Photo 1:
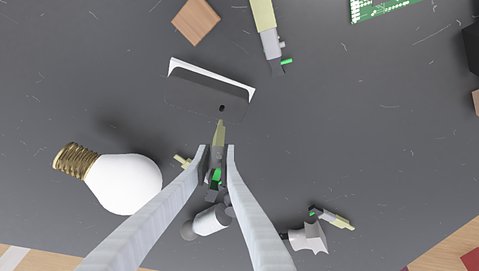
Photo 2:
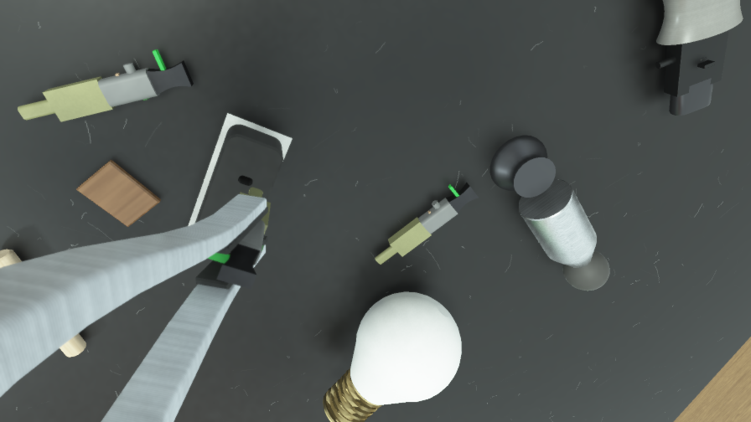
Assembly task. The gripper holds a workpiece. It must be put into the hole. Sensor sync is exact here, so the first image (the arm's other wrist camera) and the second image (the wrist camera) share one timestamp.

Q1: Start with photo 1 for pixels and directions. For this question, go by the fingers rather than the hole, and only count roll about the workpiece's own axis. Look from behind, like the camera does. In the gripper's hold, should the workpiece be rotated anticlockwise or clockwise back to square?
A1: It should be rotated anticlockwise by 19 degrees.
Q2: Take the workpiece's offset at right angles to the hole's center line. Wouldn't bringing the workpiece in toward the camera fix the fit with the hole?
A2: Yes
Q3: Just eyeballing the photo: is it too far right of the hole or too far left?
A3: It's too far right.
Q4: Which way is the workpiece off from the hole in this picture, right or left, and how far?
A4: Right, 0.7 mm
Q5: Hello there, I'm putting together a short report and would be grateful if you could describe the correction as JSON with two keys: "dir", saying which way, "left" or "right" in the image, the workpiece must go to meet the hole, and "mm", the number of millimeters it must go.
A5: {"dir": "left", "mm": 0.7}
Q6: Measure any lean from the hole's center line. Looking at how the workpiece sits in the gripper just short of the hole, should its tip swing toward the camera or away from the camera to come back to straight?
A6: Its tip should swing 4° toward the camera.
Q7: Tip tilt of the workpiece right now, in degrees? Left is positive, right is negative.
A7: +2°
